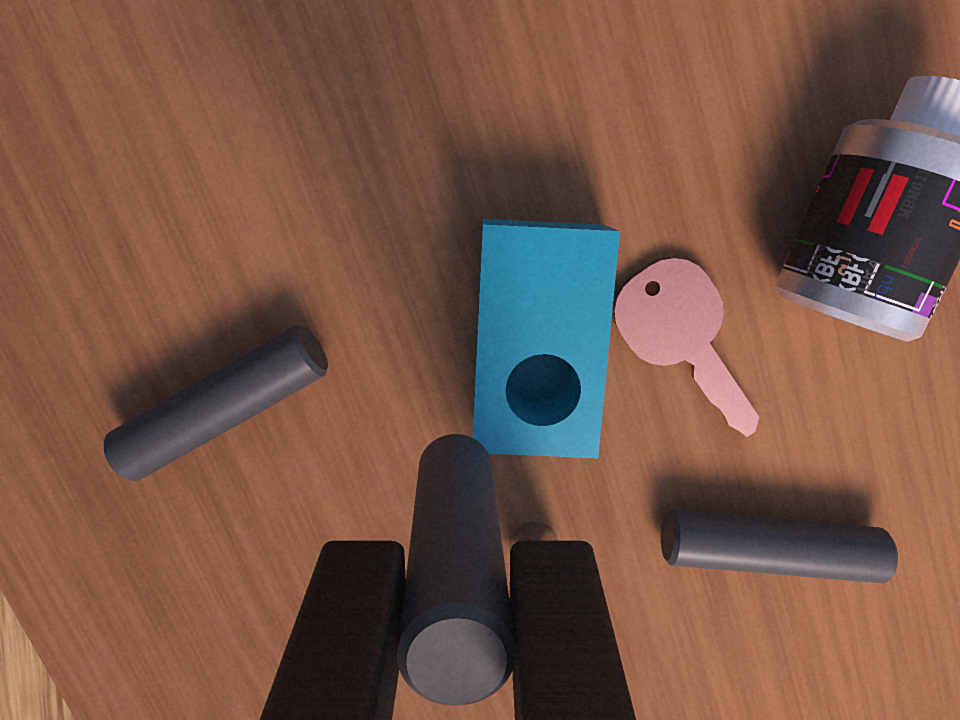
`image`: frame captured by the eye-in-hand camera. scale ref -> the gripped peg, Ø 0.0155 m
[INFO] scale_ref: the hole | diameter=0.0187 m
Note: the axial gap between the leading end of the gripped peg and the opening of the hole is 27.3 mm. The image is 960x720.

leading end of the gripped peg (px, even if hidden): (455, 465)
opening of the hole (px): (543, 390)
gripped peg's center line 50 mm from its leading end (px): (456, 605)
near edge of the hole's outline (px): (540, 354)
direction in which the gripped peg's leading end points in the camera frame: [-0.04, -0.25, 0.97]
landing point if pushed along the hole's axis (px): (459, 421)

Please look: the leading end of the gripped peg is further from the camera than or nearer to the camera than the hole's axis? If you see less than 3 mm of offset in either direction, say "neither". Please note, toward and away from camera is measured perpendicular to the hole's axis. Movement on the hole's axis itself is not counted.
further

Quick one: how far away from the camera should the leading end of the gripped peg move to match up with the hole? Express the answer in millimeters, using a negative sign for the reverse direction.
-6.4

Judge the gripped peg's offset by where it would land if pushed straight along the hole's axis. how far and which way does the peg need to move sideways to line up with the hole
21.5 mm right

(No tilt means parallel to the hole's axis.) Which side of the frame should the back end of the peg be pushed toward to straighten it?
Left

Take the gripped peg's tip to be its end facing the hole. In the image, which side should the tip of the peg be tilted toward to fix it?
Right
